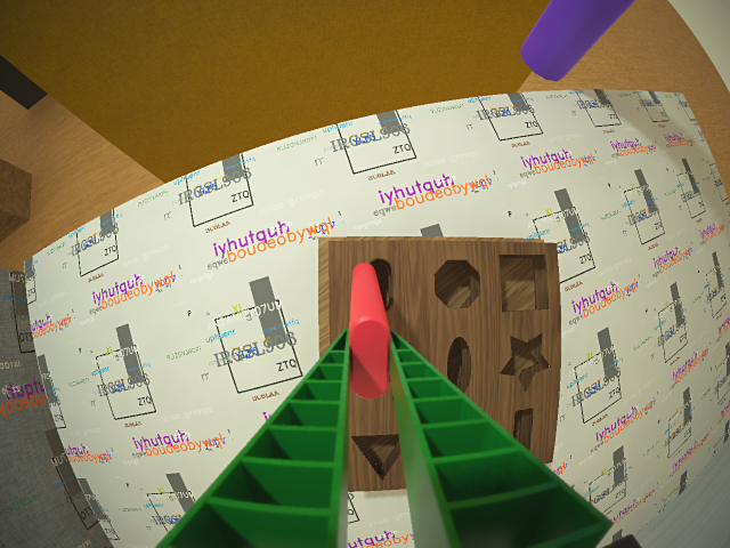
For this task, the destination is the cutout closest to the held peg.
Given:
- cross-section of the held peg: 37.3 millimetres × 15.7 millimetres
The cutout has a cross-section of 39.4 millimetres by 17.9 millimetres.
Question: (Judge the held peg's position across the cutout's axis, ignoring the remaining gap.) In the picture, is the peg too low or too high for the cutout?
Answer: It's too low in the picture.
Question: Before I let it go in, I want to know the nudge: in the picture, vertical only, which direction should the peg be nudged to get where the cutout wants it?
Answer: Up
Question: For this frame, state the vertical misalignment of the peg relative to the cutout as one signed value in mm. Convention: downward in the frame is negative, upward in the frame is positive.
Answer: -3 mm
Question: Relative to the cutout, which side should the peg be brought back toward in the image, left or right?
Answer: Right
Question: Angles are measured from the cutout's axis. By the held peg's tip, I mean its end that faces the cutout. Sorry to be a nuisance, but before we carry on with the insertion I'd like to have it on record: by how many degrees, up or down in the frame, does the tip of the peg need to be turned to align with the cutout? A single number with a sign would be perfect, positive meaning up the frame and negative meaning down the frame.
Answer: -19°
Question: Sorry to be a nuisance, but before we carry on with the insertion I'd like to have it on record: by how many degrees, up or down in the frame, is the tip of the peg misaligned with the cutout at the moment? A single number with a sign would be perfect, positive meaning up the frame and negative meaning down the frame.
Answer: +19°
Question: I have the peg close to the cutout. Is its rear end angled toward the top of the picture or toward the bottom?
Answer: Bottom
